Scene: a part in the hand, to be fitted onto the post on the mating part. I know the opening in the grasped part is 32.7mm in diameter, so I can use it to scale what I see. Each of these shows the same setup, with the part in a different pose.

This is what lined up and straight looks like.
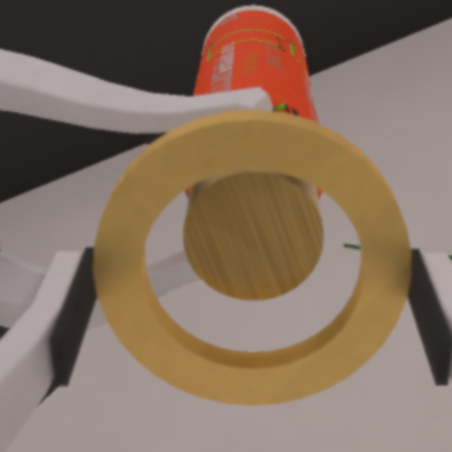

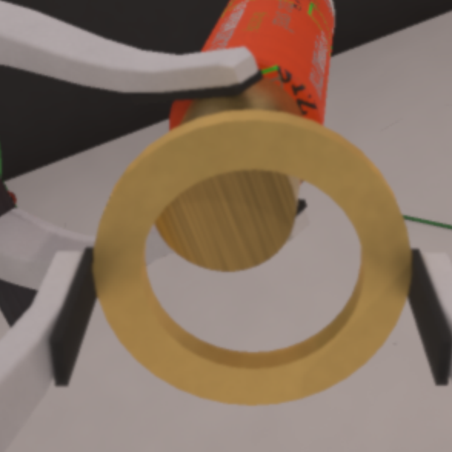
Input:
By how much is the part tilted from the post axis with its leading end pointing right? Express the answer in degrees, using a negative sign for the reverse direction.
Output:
-5
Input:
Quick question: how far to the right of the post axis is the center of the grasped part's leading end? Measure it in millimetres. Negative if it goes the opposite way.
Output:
6.6
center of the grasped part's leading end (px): (253, 260)
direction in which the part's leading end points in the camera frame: [-0.03, -0.49, 0.87]
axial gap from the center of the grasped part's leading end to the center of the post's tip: 4.4 mm

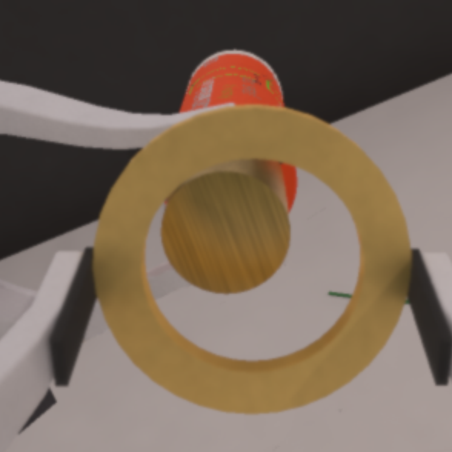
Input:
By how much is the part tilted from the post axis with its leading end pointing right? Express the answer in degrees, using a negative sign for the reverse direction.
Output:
0
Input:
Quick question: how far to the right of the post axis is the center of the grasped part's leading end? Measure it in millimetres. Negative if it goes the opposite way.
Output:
4.5
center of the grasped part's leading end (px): (253, 260)
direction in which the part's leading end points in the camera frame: [-0.05, -0.33, 0.94]
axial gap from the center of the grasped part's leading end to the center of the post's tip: 19.9 mm

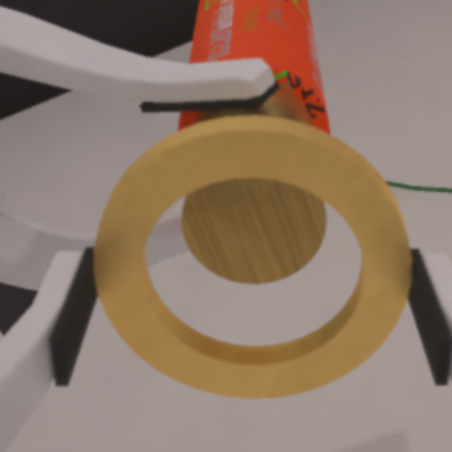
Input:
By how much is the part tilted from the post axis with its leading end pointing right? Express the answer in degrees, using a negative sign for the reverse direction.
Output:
2
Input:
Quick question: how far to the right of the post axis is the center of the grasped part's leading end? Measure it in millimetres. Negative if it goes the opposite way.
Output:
0.0
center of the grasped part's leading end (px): (254, 260)
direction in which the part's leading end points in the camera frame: [0.00, -0.58, 0.82]
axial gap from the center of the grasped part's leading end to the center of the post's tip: 5.9 mm
